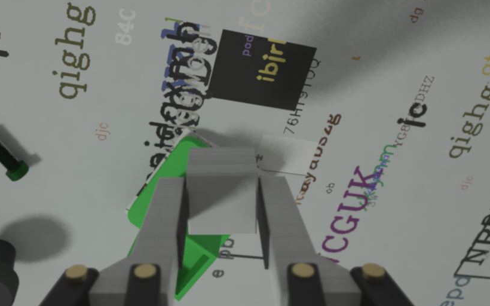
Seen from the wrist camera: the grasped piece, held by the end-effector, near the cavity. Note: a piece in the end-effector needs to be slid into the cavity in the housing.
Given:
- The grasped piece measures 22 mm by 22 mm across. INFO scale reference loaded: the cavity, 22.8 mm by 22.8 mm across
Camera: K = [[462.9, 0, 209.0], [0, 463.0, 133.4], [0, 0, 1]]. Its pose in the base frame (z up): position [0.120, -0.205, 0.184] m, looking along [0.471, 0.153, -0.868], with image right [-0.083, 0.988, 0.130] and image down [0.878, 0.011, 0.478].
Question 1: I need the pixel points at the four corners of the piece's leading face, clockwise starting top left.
(191, 148), (251, 147), (250, 200), (193, 200)

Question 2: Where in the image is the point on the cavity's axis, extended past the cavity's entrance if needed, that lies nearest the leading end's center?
(167, 265)

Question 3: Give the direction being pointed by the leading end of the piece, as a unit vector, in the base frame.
[0.12, 0.16, -0.98]

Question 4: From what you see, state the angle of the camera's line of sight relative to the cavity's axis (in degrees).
36°

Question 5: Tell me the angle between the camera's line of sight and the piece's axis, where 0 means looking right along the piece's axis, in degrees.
26°

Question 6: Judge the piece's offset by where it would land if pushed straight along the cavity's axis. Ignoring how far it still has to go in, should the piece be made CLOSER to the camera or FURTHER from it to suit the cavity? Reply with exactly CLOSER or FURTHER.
FURTHER

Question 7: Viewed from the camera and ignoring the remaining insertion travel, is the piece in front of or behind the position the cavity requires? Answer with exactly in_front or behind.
in_front

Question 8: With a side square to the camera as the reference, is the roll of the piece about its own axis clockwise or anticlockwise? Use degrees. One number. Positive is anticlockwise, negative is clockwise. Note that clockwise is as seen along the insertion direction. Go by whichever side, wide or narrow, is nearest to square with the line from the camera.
0

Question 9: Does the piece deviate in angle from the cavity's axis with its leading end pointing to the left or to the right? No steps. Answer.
left

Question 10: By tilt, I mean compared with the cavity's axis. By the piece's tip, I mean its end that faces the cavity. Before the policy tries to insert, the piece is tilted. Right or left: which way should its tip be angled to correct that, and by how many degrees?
Right, 6 degrees

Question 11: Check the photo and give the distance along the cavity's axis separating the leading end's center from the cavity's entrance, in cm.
0.3 cm

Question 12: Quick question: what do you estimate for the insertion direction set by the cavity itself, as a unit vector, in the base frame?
[0.15, 0.25, -0.96]

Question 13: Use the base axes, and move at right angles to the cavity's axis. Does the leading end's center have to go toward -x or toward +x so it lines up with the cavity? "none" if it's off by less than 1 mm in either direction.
+x

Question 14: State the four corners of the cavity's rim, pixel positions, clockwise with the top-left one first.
(161, 224), (209, 257), (177, 295), (130, 264)

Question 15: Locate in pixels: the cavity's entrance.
(169, 261)

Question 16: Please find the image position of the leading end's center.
(221, 174)

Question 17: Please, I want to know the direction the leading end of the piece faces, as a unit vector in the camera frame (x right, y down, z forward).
[0.02, -0.36, 0.93]

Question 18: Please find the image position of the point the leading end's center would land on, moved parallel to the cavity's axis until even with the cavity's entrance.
(222, 171)
